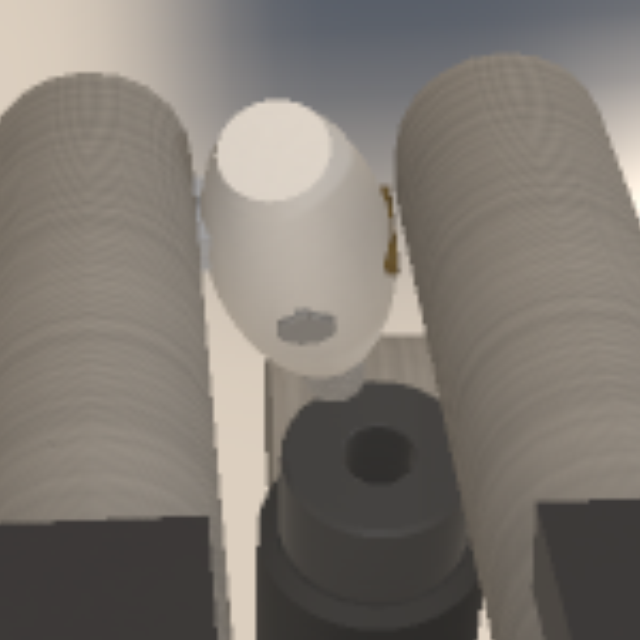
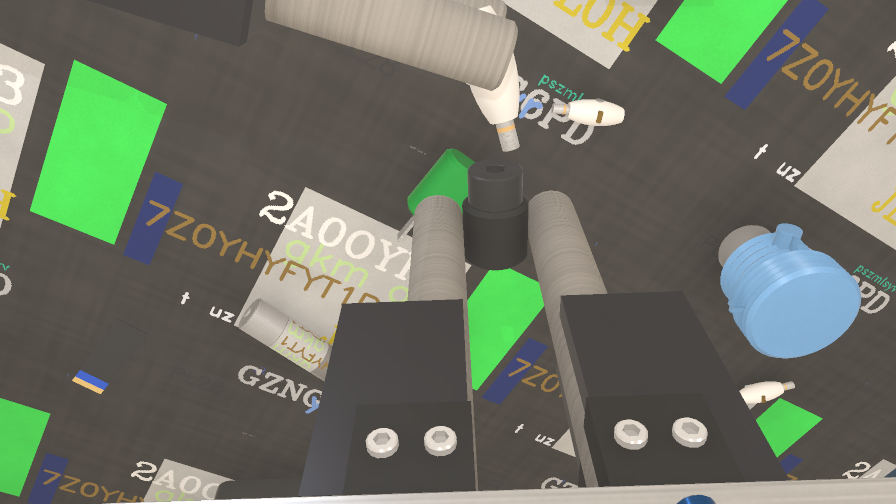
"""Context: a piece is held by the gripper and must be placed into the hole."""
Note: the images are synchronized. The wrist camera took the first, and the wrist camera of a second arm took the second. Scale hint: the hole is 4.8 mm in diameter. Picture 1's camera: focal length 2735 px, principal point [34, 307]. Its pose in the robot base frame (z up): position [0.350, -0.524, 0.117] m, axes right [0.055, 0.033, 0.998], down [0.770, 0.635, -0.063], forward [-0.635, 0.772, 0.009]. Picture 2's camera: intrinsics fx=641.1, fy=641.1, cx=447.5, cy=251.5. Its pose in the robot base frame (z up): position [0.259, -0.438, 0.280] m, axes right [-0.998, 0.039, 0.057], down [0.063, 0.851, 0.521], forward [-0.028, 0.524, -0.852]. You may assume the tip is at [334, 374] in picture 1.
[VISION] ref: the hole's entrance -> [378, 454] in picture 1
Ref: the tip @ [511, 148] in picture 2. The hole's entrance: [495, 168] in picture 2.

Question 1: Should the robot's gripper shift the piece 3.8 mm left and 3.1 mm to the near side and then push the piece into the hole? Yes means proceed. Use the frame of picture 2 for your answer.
No. Swing the piece's rear end 14° right and 8° to the near side, pivoting on its tip. Then make that move, and push it straight in.
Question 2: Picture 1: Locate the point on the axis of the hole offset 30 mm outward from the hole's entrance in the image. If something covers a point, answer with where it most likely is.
[399, 153]
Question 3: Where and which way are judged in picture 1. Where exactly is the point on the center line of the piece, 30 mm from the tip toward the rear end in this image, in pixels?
[278, 167]
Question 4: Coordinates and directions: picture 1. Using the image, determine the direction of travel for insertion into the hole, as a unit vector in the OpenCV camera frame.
[0.06, 0.63, 0.77]
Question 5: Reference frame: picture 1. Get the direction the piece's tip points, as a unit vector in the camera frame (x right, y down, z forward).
[0.21, 0.42, 0.88]
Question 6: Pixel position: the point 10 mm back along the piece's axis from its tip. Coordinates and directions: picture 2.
[500, 107]
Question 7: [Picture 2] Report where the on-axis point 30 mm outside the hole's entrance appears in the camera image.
[494, 38]
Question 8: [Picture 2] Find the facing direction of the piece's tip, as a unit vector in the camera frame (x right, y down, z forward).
[0.27, 0.90, 0.35]
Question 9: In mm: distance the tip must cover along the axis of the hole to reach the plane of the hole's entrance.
3.8 mm
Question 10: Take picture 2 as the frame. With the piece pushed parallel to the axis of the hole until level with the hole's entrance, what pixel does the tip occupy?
[510, 163]
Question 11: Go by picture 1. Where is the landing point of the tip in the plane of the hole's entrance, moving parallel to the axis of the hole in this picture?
[332, 408]
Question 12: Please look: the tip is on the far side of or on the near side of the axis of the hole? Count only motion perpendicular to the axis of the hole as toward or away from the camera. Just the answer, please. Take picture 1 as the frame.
Far side
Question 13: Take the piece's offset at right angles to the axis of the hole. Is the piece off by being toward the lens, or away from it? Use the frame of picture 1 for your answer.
Away from the lens, 3.6 mm.
